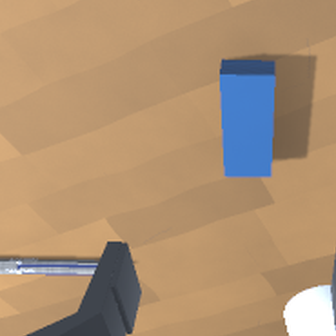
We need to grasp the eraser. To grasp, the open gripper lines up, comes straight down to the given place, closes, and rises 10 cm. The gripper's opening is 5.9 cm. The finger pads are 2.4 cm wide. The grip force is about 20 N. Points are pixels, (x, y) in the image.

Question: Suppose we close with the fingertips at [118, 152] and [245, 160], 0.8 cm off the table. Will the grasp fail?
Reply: Yes
